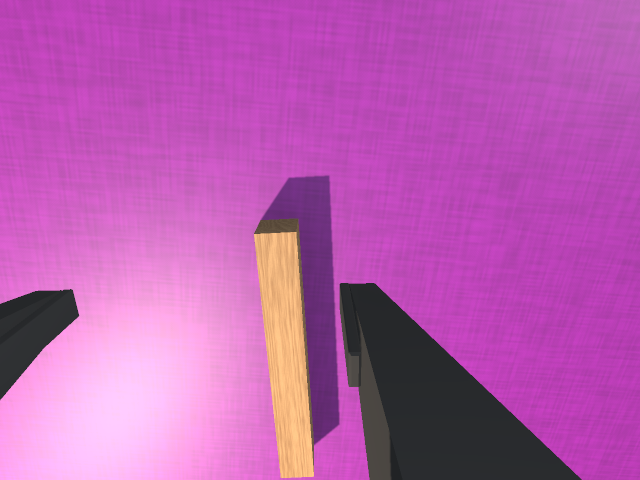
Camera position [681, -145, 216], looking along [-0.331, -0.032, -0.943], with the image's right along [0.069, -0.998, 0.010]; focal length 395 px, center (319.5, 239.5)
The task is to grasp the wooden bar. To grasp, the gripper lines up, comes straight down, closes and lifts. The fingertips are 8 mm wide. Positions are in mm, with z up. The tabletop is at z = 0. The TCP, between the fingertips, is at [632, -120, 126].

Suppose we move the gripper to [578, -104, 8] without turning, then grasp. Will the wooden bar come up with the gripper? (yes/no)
no

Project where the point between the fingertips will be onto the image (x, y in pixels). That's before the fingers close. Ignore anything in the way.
[235, 284]
